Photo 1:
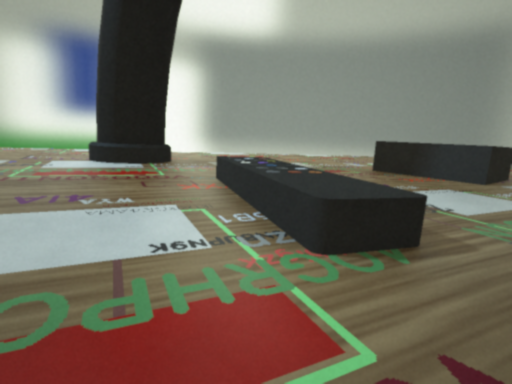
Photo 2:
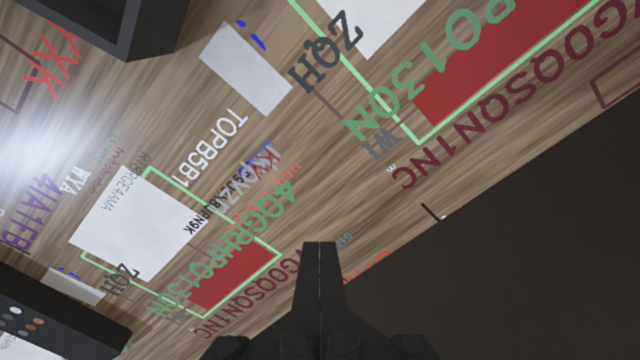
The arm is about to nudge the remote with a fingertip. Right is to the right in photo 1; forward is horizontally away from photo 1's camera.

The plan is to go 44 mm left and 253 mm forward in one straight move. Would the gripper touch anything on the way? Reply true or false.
false
